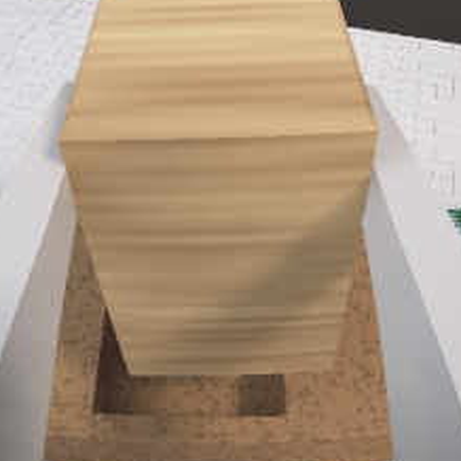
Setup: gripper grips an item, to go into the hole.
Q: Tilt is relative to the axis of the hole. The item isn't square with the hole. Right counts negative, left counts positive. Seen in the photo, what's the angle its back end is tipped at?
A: 2°
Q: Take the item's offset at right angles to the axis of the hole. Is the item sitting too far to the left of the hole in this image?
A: No
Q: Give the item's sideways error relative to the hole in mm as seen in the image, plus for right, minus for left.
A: +9 mm
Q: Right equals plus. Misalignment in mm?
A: 9 mm
